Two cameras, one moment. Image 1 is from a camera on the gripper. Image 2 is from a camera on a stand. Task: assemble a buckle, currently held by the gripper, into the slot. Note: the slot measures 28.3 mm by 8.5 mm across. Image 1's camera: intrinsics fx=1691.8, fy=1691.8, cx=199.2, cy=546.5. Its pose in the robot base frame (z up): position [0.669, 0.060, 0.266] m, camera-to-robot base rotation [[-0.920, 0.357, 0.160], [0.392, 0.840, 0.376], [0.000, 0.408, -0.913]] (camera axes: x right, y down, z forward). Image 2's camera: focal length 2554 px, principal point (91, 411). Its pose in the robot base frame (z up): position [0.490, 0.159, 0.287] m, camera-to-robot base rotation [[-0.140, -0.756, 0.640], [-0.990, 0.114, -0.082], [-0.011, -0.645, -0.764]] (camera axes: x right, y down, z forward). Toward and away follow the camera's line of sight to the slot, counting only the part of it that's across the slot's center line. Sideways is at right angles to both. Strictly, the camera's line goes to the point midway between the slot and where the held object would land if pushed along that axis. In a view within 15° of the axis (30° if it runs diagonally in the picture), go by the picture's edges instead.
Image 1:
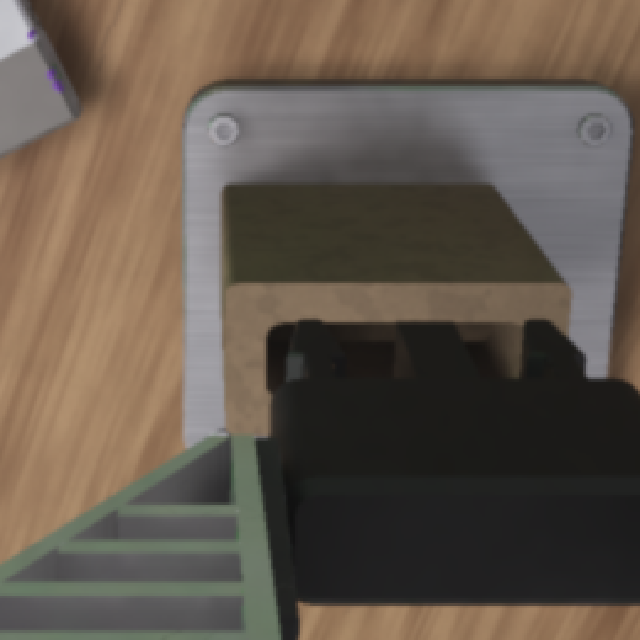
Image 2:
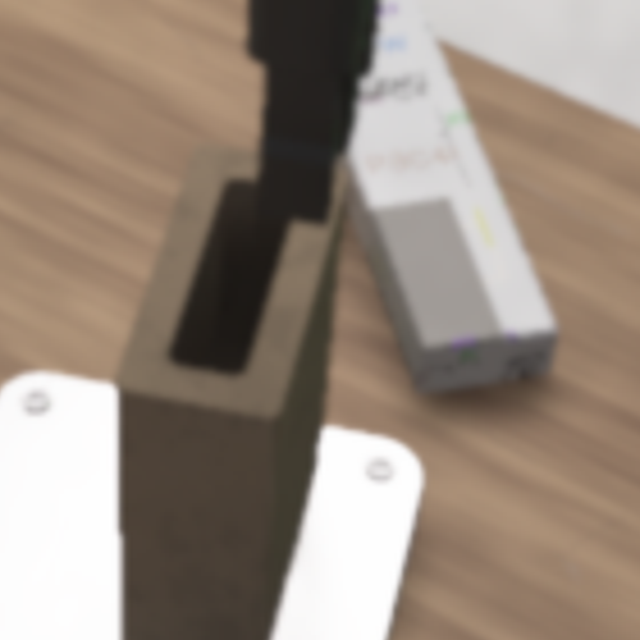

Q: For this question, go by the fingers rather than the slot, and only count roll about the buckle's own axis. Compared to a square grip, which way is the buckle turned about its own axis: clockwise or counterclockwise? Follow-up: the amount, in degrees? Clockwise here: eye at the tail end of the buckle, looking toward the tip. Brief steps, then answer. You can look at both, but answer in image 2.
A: Across its tip, its midline runs from (281, 129) to (352, 142)
Square in the fingers, that would run from (281, 129) to (352, 142)
So it's rolled about 0°
Final answer: 0°
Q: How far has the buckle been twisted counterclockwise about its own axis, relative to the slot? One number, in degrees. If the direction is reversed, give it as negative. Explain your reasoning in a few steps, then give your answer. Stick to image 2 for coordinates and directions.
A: Across its tip, its midline runs from (281, 129) to (352, 142)
Matched to the slot, that would run from (281, 129) to (352, 142)
So it's rolled about 0°
Final answer: 0
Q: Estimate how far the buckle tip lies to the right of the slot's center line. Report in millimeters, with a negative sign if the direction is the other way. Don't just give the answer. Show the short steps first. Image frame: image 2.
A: Tip at (317, 135), slot at (235, 273)
Gap along the axis ≈ 21.6 mm
Pushed straight in, it lands at (305, 285)
Its miss has a component of 70.7 px right
Scale that way ≈ 9.53 px/mm
Offset = 70.7 / 9.53 = 7.4 mm
Final answer: 7.4
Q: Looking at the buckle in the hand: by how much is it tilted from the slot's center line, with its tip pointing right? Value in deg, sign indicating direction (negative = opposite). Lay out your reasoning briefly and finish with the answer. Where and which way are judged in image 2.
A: Tip at (317, 135)
10 mm back along its center line: (322, 59)
If it were straight, that would be at (322, 59)
The difference has a component of 0.0 px left
At about 10.51 px/mm, that's 0.0 / 10.51 = 0.0 mm
Its tail end leans asin(0.0 / 10) = 0° that way
Final answer: 0
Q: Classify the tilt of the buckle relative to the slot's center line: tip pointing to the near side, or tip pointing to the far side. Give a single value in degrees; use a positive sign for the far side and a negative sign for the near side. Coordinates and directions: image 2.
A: 0
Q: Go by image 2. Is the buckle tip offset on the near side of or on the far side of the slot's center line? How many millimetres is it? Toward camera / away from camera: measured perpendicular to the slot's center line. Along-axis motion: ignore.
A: 1.2 mm to the near side
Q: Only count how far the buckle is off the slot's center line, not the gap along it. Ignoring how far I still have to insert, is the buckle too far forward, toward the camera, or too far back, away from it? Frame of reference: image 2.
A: It's too far forward.
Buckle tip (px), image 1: (422, 355)
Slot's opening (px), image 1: (395, 360)
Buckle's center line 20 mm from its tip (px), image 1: (450, 427)
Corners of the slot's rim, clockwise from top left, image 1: (266, 323), (529, 323), (522, 398), (265, 398)
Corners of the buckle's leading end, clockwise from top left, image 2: (307, 49), (375, 61), (327, 227), (254, 214)
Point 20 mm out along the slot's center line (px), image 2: (241, 135)
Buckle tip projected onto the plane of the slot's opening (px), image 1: (398, 293)
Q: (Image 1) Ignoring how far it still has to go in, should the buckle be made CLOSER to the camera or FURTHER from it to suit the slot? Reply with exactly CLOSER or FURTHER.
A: FURTHER
